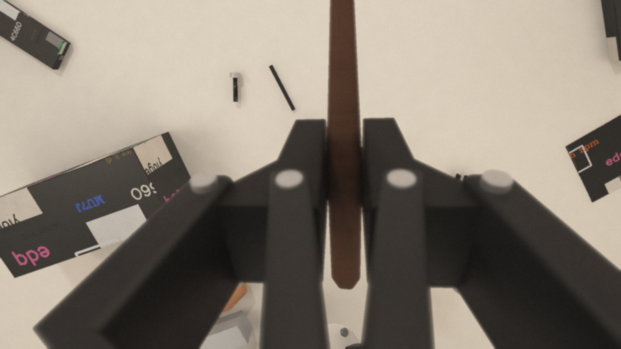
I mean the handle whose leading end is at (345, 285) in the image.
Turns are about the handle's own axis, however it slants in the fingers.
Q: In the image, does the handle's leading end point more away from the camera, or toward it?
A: Away
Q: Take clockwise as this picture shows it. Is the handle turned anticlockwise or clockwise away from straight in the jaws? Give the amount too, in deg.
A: Clockwise, 5°
